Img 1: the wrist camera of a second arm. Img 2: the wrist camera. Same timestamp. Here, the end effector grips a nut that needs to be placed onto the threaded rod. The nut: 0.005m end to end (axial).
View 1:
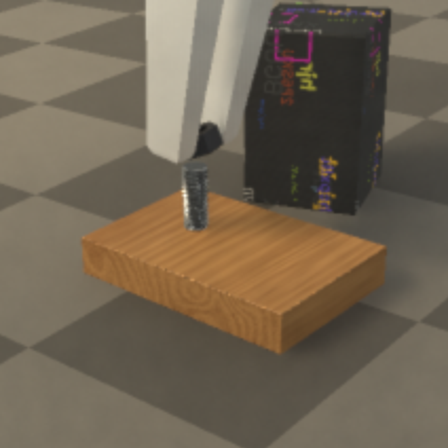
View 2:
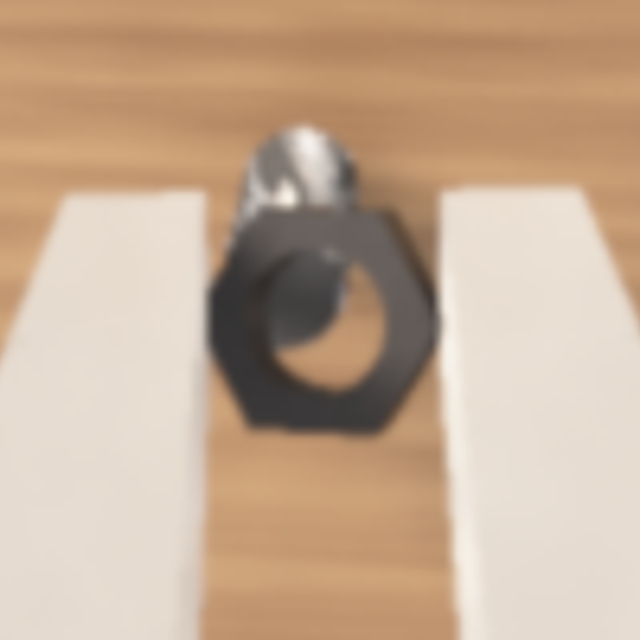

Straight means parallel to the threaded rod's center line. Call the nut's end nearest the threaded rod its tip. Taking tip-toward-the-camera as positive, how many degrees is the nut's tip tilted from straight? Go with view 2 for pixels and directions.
-15 degrees
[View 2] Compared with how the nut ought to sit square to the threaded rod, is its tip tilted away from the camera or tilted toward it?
Away from the camera
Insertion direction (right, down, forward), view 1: [0.06, 0.90, 0.43]
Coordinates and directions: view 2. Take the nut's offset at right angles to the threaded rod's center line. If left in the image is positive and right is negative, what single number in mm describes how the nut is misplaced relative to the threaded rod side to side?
-2.5 mm
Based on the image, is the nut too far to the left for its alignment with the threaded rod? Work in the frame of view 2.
No
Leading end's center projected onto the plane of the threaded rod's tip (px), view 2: (336, 293)
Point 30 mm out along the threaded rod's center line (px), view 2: (233, 562)
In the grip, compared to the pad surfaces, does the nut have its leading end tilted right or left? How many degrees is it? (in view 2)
Right, 10 degrees
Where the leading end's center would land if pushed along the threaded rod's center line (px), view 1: (201, 162)
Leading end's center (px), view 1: (201, 151)
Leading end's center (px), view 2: (333, 315)
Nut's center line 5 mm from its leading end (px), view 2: (314, 321)
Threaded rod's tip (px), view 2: (282, 291)
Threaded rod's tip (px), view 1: (194, 165)
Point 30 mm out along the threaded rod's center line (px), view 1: (192, 38)
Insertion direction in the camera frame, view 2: [0.08, -0.11, 0.99]
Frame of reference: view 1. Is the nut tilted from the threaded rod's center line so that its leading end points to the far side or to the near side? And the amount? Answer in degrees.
Near side, 5 degrees
